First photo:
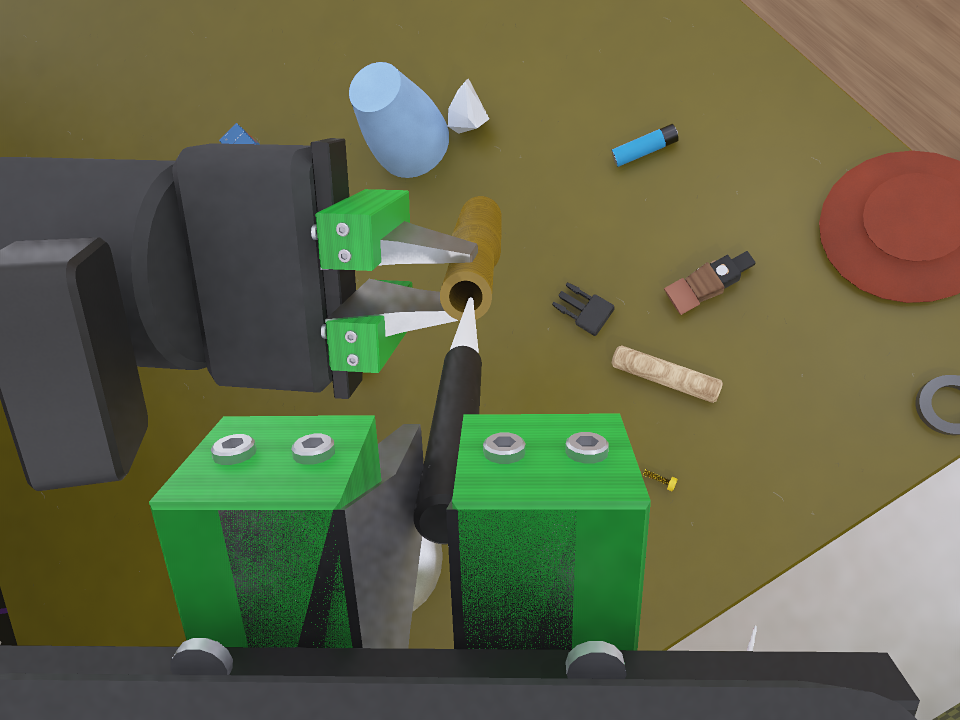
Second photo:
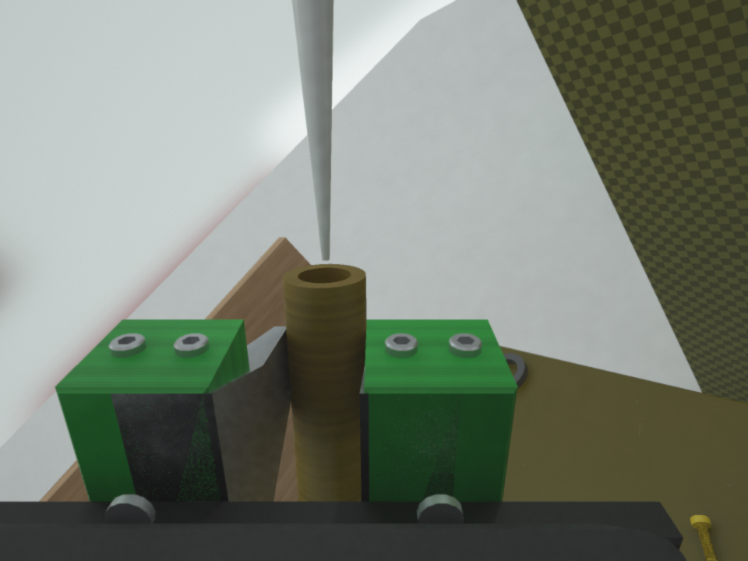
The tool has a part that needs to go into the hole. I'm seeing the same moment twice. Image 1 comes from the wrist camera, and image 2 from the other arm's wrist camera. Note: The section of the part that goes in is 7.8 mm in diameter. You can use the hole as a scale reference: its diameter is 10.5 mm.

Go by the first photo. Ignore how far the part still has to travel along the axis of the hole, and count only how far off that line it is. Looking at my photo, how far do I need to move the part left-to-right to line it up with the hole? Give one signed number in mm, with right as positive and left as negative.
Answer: -1.7 mm
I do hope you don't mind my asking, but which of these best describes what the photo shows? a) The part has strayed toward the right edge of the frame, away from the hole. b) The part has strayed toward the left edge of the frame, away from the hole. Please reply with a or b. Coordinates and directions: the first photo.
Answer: a
